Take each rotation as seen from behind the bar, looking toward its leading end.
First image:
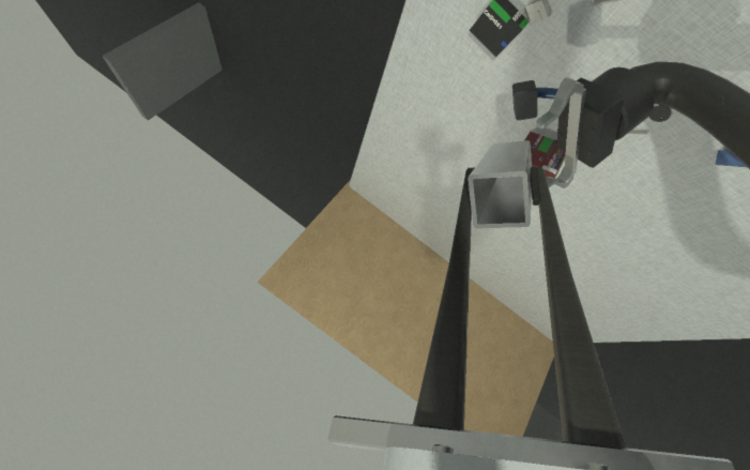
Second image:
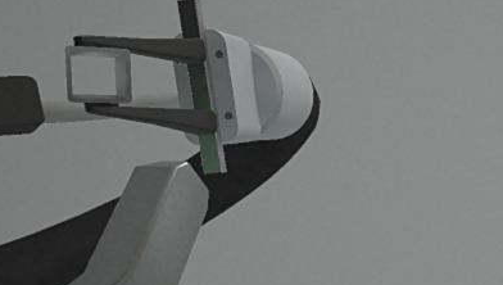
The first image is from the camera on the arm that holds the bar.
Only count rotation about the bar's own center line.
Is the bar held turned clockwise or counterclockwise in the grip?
counterclockwise
